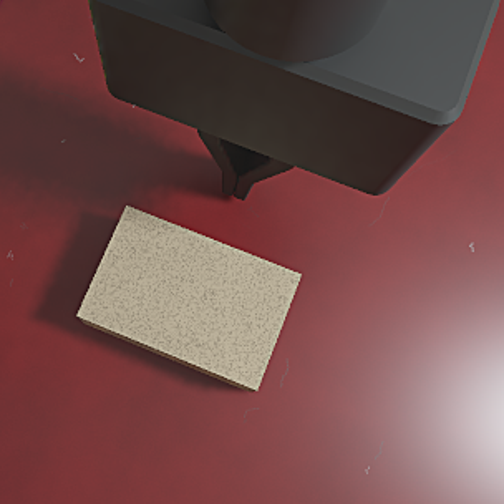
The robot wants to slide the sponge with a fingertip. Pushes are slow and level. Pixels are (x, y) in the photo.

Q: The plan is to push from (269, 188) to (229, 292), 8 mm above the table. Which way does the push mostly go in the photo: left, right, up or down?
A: down

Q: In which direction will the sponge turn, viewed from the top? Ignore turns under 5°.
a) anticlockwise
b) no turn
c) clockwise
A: c
